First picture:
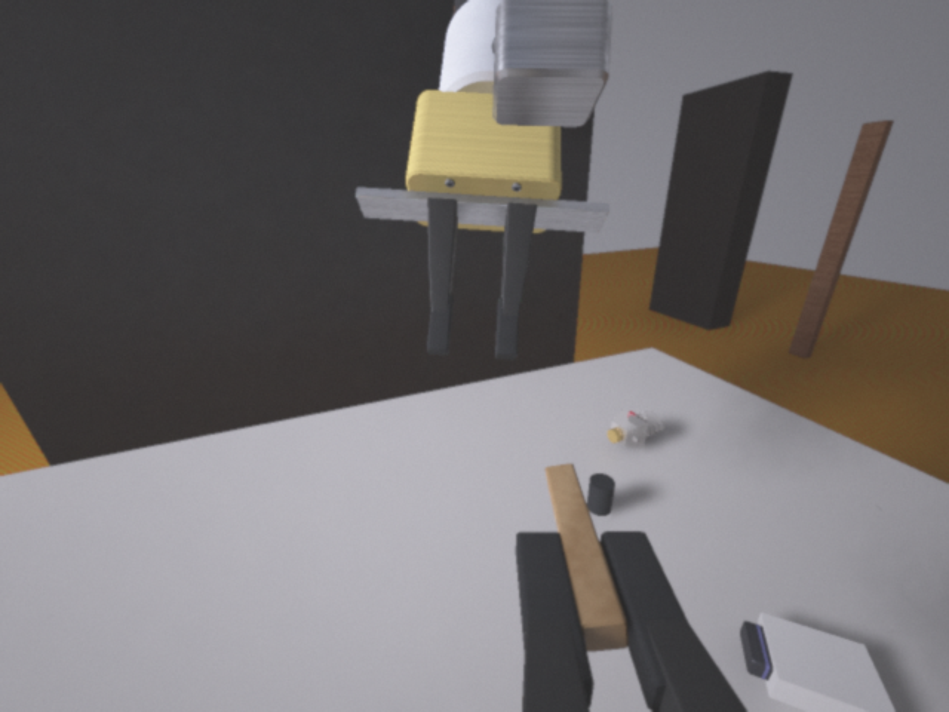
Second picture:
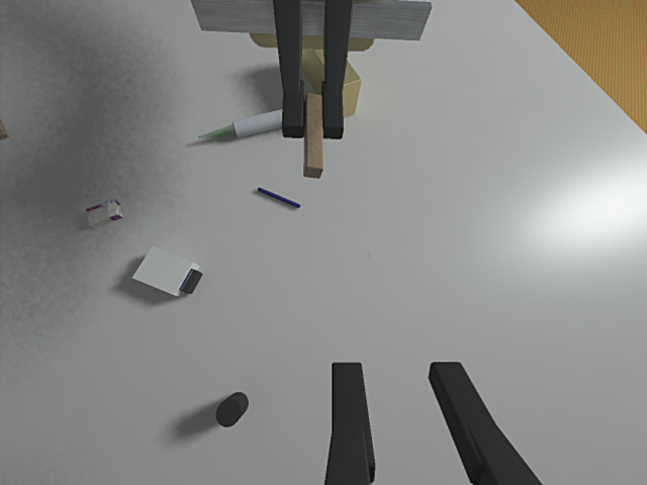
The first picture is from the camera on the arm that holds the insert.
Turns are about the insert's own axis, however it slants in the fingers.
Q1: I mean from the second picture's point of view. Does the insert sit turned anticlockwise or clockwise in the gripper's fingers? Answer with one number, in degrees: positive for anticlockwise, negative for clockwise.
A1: -10
